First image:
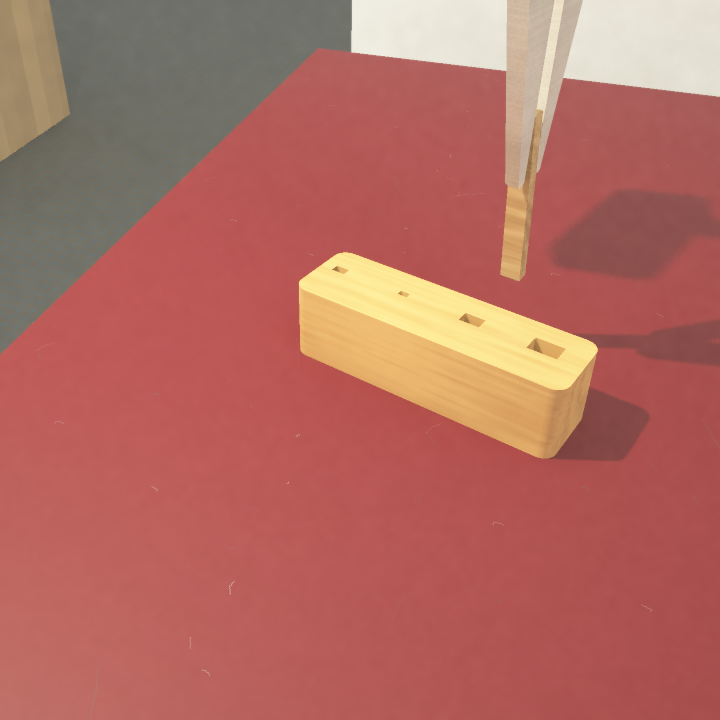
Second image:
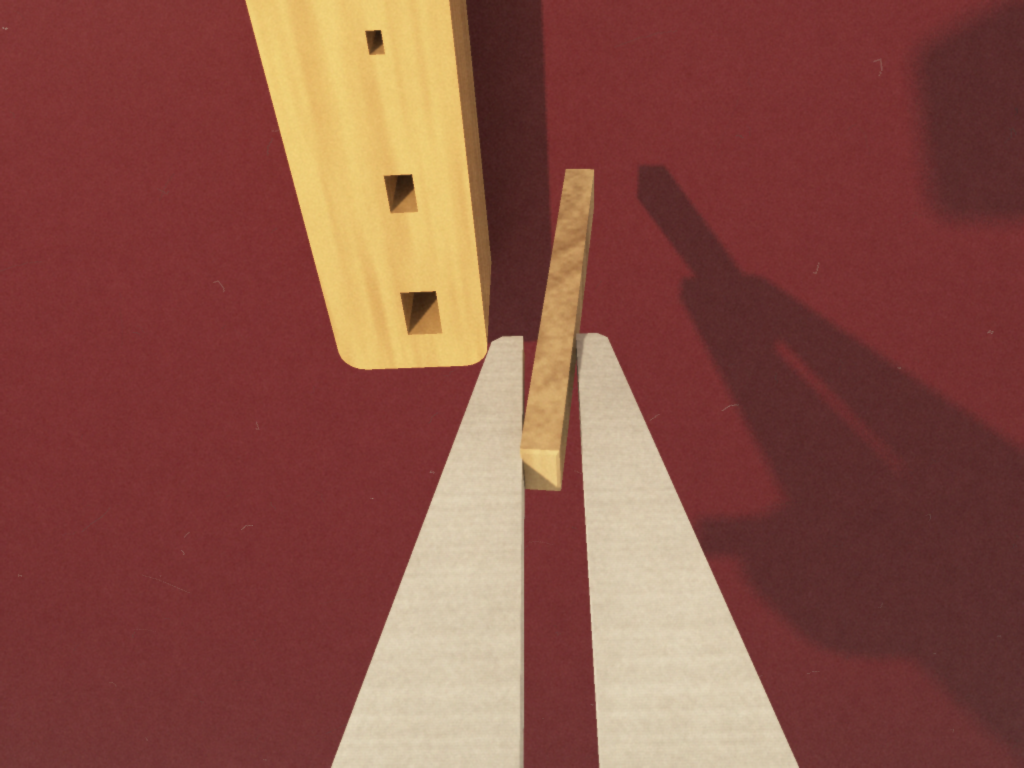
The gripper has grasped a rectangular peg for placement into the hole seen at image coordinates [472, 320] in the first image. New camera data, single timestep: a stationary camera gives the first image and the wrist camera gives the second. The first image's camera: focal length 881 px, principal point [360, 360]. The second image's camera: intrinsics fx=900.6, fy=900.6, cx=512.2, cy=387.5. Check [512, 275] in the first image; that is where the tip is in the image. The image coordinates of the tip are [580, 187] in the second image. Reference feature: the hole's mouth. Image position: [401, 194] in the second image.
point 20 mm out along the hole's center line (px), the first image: [477, 276]
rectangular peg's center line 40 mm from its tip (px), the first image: [520, 192]
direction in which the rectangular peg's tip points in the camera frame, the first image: [0.04, 0.73, 0.68]
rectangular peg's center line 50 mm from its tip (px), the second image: [556, 357]
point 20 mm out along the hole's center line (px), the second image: [390, 252]
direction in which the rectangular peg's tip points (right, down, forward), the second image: [0.13, -0.70, 0.71]
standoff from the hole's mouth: 1.8 mm
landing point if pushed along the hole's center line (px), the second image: [579, 182]
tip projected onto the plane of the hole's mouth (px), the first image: [512, 279]
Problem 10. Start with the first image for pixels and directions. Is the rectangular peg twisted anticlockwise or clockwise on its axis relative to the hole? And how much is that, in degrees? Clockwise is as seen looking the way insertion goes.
clockwise, 0.1 degrees
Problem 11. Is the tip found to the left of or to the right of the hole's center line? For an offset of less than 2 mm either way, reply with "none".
right
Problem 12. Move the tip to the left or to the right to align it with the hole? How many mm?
left, 13.5 mm
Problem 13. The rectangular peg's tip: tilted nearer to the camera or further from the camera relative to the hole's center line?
further
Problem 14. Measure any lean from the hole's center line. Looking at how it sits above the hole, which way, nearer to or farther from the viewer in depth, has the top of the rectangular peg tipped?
Toward the viewer
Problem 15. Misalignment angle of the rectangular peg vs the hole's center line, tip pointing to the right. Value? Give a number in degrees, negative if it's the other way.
2.5
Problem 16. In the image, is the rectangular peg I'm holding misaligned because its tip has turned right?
Yes
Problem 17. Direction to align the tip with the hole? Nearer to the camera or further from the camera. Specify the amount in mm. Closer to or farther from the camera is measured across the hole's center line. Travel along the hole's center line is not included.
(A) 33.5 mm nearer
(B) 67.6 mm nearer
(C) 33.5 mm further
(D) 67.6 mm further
A
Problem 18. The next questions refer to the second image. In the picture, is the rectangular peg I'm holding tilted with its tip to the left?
No
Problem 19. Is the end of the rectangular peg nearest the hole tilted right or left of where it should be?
right
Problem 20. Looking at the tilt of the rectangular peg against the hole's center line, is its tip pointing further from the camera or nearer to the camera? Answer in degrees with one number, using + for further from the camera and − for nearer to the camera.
-1.0
